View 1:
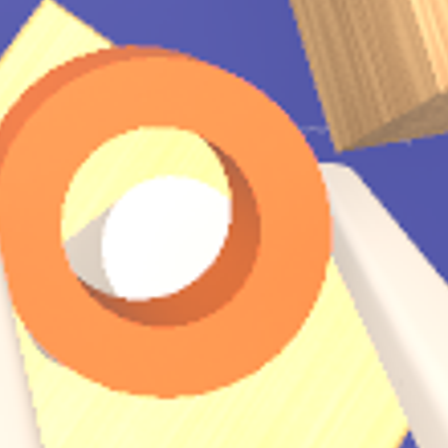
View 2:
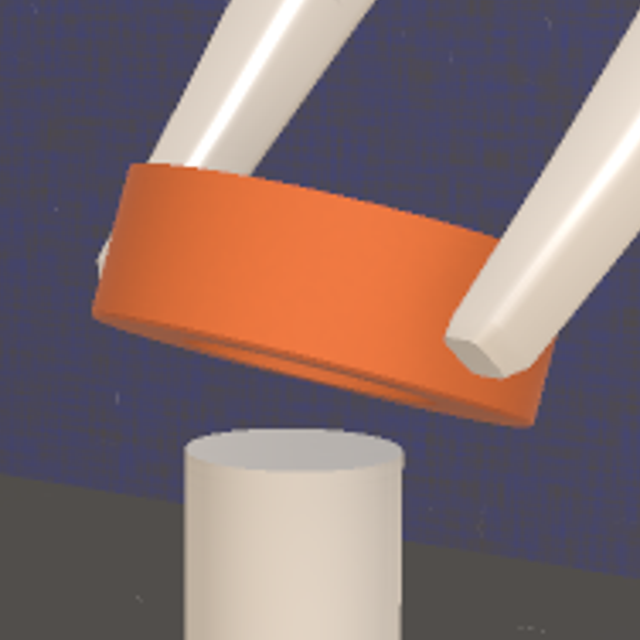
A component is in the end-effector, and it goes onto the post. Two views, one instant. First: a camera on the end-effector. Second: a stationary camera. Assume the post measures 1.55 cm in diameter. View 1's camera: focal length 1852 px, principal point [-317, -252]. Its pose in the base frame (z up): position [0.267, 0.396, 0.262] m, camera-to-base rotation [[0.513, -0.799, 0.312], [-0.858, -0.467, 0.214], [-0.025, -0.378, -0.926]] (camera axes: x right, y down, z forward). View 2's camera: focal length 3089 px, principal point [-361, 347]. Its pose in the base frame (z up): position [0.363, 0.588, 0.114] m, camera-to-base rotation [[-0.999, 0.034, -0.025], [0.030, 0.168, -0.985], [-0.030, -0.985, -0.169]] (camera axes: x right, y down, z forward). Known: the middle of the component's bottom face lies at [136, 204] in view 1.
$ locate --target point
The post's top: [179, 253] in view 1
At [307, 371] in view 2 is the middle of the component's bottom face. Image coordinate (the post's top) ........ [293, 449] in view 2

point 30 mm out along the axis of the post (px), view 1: [256, 209]
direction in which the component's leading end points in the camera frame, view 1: [0.04, 0.06, 1.00]
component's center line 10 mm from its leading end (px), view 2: [343, 234]
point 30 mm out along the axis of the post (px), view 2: [295, 37]
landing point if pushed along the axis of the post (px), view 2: [307, 468]
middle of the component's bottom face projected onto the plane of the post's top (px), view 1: [123, 214]

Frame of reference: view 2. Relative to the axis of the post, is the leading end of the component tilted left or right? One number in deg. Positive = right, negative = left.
-14.0

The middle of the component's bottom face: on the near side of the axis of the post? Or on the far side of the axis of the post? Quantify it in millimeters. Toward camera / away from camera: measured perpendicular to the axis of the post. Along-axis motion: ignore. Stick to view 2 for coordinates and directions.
near side, 6 mm

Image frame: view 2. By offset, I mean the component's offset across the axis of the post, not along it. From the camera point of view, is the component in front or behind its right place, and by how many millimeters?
In front, 6 mm

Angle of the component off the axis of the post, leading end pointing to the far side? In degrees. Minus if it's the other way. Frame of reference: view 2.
-12.9

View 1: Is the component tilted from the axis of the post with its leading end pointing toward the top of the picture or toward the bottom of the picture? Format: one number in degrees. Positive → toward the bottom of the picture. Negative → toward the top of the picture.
-18.9

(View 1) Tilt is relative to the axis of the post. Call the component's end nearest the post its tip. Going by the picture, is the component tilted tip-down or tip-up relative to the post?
tip-up
